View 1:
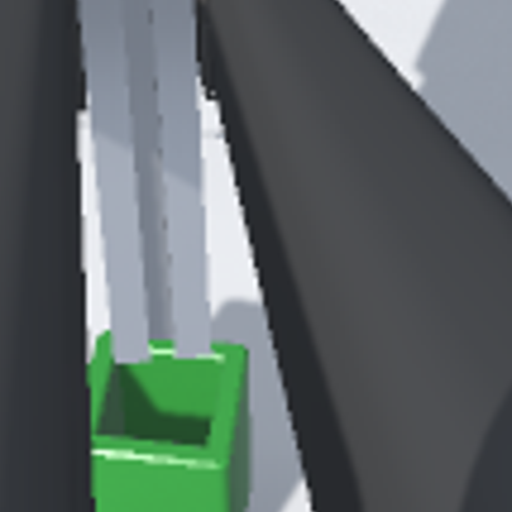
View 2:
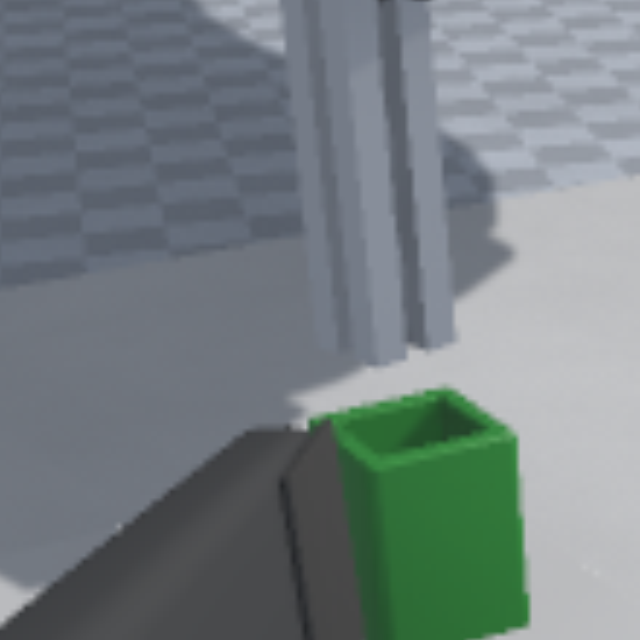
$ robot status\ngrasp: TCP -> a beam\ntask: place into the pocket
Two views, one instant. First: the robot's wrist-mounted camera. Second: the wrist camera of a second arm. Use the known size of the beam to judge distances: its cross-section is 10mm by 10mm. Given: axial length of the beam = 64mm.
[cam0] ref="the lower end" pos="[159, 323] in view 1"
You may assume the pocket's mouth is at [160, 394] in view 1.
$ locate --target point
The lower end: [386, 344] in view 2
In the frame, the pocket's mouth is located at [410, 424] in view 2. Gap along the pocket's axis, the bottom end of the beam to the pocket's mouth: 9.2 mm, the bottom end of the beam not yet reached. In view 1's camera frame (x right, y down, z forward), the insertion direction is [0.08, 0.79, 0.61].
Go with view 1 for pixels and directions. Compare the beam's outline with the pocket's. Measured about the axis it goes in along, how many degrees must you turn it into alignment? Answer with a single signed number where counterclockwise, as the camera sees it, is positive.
-14 degrees
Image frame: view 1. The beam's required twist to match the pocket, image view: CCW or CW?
CW
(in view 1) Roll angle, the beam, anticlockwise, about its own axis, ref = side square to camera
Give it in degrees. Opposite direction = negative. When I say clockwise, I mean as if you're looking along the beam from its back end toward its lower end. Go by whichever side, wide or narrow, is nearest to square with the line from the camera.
1
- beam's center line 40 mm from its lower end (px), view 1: [136, 23]
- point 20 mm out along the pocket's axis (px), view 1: [150, 263]
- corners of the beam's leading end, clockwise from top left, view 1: [109, 292], [202, 284], [212, 356], [114, 364]
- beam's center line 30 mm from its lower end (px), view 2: [359, 52]
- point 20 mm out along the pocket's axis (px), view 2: [393, 239]
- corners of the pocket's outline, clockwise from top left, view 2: [335, 419], [438, 396], [486, 429], [381, 455]
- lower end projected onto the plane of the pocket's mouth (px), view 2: [394, 428]
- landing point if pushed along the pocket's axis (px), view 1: [164, 381]
